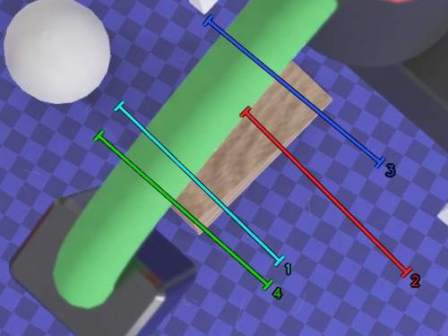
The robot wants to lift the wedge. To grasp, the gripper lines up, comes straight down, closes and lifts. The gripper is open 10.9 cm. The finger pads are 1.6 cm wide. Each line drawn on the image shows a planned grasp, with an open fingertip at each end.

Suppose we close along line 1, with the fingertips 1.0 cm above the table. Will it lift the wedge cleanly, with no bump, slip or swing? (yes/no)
yes
